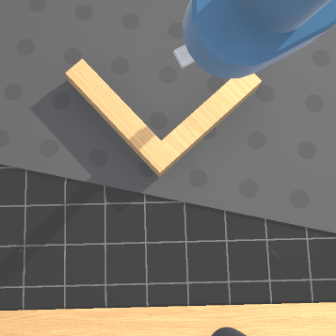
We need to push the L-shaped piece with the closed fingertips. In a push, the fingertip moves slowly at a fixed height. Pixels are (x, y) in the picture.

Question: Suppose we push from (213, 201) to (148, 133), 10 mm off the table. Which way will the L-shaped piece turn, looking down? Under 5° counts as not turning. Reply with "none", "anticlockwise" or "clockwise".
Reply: clockwise
